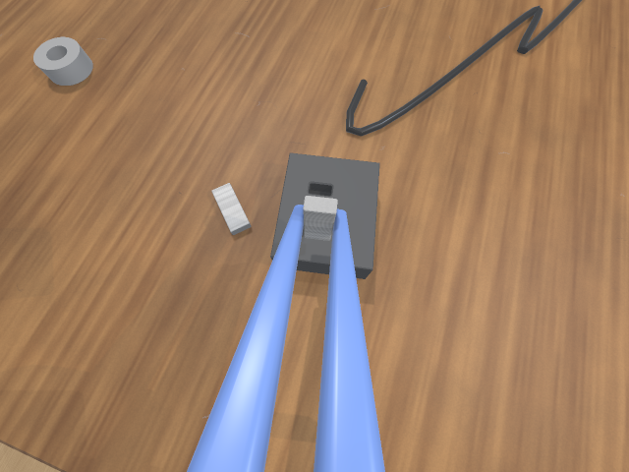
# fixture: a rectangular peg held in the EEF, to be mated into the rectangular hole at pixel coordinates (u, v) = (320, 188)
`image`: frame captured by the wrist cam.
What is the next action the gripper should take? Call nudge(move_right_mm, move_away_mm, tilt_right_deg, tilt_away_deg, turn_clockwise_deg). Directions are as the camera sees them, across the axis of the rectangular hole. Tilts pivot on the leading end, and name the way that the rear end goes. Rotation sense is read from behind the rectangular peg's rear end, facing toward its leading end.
nudge(0.1, 28.7, -1, 0, 1)
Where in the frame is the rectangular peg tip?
(317, 233)
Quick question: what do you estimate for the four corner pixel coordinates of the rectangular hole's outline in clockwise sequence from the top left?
(309, 182), (332, 184), (331, 195), (308, 192)
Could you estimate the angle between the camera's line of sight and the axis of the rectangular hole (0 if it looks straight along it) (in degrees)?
29
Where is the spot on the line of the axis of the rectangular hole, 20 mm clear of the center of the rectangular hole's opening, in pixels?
(321, 166)
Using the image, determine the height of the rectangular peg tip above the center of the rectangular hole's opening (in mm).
14
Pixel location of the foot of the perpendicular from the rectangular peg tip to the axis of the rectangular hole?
(321, 173)
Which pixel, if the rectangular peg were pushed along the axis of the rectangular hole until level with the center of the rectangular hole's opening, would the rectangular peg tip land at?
(317, 243)
